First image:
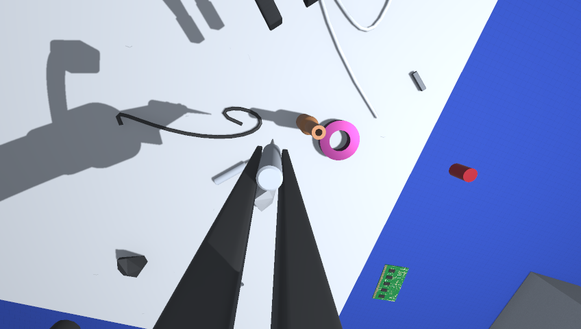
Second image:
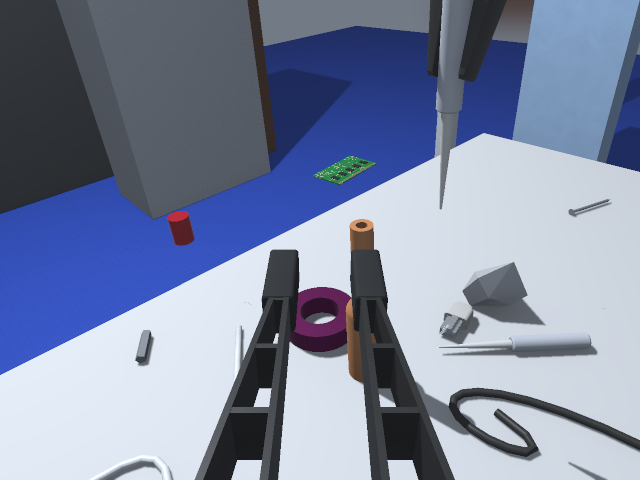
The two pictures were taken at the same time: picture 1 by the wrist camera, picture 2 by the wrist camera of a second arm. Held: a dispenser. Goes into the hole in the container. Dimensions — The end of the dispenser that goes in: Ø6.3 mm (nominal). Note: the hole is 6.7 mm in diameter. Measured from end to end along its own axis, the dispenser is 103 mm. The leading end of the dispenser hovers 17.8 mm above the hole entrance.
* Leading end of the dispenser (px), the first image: (272, 139)
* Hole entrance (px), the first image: (318, 132)
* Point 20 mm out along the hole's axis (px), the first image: (323, 135)
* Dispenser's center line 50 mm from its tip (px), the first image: (271, 152)
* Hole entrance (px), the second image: (361, 225)
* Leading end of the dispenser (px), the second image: (440, 208)
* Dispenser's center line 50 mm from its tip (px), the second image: (448, 110)
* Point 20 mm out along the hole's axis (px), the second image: (360, 193)
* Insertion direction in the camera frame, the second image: [0.06, 0.84, 0.54]
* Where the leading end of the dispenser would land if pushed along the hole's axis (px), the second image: (438, 238)
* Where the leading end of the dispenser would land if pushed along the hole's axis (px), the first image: (273, 136)
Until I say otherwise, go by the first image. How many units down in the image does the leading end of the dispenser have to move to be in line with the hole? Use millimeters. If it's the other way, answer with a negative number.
-3.4
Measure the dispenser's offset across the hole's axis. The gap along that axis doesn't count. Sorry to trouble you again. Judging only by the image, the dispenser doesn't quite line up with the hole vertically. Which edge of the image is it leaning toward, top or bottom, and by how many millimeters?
Bottom, 3.4 mm
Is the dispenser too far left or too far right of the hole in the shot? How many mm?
Left, 42.4 mm
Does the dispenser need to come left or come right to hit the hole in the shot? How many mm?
Right, 42.4 mm
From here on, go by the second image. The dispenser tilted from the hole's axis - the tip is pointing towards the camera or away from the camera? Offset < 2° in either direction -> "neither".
neither
